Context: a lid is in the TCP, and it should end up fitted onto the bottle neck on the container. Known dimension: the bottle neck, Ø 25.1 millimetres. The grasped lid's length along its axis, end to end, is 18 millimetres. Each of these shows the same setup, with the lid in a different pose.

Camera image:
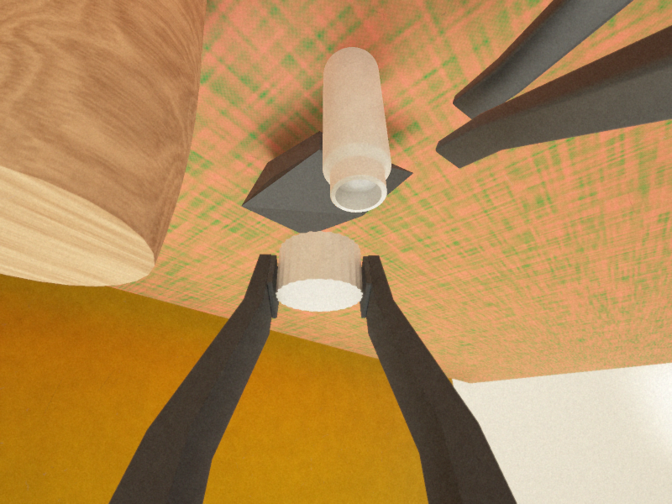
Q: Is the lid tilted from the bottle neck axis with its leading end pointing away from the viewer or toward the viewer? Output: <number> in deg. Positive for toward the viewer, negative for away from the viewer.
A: 0
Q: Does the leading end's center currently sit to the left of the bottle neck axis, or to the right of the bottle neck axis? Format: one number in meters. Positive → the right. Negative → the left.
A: -0.0165
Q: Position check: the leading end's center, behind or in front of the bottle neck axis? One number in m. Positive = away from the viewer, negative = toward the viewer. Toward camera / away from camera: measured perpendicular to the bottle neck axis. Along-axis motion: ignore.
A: -0.0015
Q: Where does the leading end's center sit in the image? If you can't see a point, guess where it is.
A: (320, 253)
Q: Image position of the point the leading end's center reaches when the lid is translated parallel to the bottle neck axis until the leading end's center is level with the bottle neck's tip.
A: (320, 194)
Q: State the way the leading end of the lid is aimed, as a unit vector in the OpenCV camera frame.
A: [-0.02, -0.87, 0.49]

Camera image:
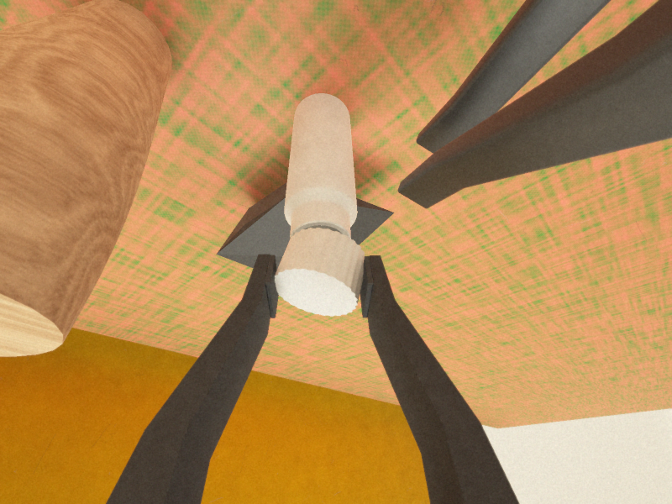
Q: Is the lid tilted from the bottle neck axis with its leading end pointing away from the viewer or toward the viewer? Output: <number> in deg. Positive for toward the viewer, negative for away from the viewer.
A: 0
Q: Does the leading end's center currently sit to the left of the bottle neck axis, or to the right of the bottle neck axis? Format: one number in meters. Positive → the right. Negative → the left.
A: 0.0027
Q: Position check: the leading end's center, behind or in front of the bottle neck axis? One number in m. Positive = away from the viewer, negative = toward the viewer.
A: -0.0010
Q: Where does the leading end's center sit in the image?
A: (327, 255)
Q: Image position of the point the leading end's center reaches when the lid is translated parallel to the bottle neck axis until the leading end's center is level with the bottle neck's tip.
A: (327, 240)
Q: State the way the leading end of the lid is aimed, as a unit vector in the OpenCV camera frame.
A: [0.22, -0.78, 0.59]

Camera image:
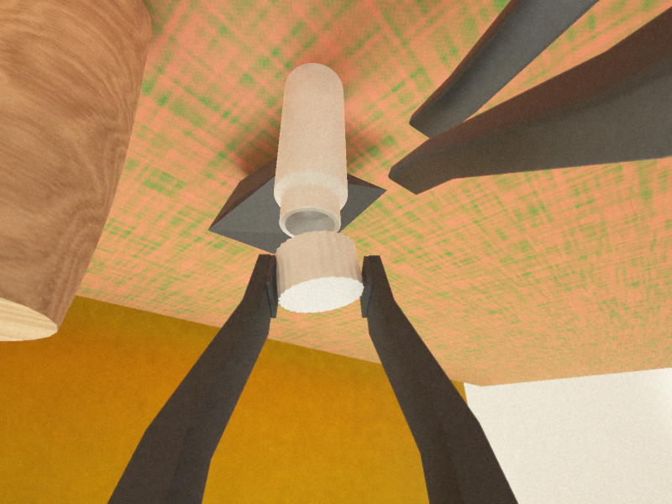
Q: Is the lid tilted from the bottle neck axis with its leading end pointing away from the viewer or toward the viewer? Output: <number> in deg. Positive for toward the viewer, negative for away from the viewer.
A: -1
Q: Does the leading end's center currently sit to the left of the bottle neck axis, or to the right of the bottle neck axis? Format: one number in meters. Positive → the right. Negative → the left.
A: 0.0025
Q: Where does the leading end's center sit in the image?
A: (315, 253)
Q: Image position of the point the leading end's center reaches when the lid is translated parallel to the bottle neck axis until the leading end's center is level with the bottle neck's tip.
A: (316, 226)
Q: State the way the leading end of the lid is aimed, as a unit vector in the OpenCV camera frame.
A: [-0.17, -0.86, 0.49]

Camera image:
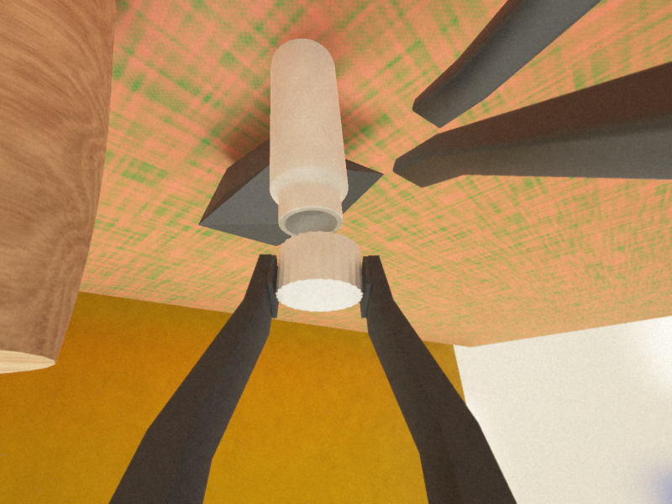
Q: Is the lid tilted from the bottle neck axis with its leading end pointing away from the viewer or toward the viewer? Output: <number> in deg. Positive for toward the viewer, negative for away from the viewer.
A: -5
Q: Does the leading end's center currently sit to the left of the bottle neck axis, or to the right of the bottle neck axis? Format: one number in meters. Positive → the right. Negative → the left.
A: 0.0029
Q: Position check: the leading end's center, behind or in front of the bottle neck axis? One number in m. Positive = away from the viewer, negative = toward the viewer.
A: 0.0048
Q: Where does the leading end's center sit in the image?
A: (320, 253)
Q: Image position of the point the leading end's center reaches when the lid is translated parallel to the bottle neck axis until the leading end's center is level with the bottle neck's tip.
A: (318, 230)
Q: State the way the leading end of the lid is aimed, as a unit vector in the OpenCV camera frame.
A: [-0.02, -0.87, 0.49]

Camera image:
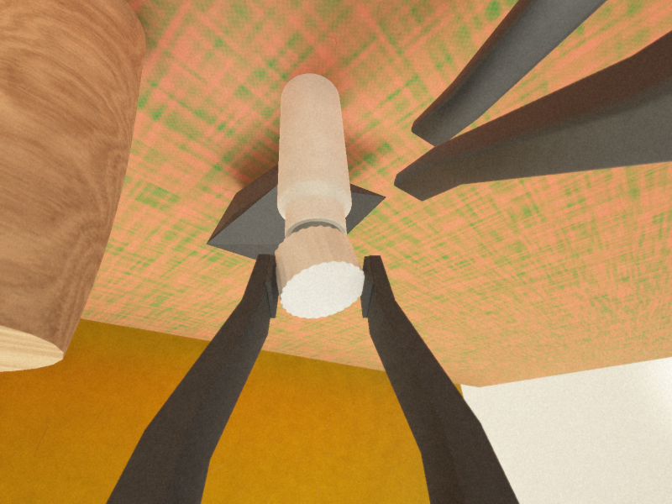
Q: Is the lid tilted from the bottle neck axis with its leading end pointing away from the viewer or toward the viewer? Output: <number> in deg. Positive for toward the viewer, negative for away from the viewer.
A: -13
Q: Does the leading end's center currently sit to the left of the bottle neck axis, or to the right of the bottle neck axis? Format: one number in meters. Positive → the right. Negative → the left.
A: -0.0015
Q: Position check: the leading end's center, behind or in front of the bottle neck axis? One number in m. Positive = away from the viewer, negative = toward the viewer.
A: 0.0016
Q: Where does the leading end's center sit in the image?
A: (313, 256)
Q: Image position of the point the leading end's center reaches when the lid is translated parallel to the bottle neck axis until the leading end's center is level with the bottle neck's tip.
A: (312, 238)
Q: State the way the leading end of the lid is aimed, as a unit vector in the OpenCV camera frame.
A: [-0.28, -0.69, 0.66]

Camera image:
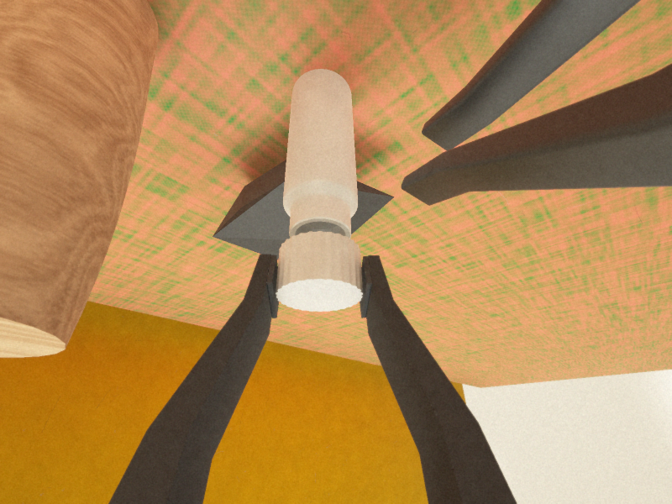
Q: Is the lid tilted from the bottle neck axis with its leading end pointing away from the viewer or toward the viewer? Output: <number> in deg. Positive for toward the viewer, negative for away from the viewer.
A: 0
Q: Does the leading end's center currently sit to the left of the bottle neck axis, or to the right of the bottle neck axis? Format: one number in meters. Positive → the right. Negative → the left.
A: 0.0000
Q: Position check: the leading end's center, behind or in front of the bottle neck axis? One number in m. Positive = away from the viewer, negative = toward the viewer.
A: 0.0000
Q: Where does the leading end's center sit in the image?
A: (320, 253)
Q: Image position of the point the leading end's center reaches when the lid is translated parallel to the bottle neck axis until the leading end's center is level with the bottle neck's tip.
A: (320, 236)
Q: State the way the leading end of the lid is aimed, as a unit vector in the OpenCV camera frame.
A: [-0.02, -0.87, 0.49]

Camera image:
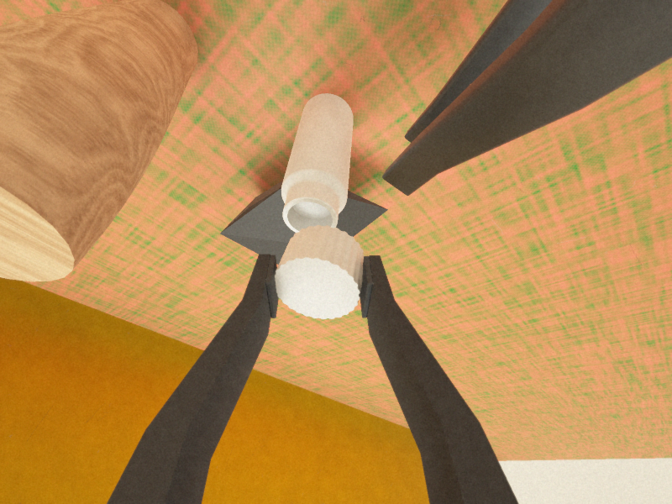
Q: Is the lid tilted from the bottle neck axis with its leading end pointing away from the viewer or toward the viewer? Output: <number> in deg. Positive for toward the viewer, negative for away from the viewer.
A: -9
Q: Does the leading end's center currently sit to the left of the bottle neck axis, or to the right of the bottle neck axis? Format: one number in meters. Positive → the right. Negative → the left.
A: 0.0090
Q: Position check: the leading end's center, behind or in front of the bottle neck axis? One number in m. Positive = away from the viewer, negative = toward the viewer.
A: -0.0037
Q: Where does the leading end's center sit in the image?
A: (325, 257)
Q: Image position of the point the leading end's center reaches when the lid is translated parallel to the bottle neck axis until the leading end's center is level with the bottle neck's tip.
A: (330, 216)
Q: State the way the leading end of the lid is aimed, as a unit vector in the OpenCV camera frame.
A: [0.16, -0.64, 0.75]

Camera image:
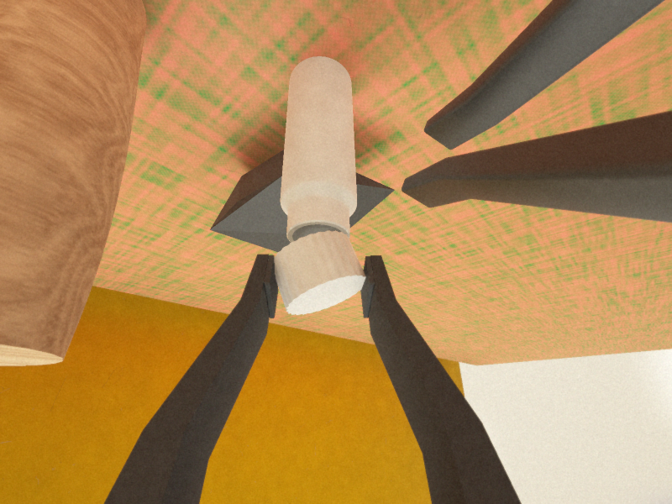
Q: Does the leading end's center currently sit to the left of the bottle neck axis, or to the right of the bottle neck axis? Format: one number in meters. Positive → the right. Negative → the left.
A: -0.0027
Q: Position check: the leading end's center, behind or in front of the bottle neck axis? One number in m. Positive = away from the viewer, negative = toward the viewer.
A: 0.0006
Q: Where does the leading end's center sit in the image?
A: (311, 254)
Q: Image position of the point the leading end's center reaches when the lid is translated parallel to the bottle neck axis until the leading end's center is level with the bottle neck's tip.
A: (311, 238)
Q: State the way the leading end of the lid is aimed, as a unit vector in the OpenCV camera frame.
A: [-0.37, -0.85, 0.38]
